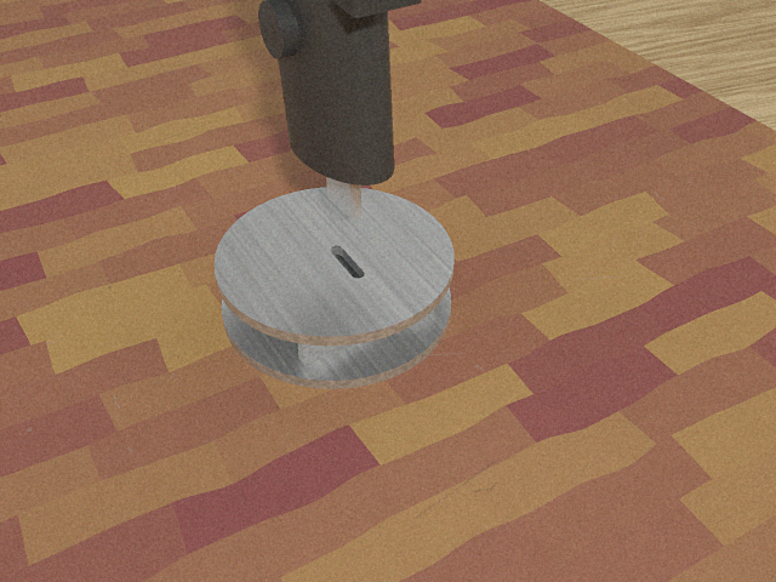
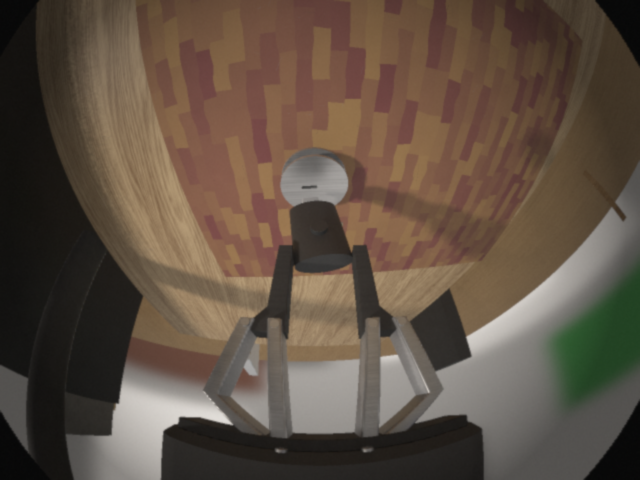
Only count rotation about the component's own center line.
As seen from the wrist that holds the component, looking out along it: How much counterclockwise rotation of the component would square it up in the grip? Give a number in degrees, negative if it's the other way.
0
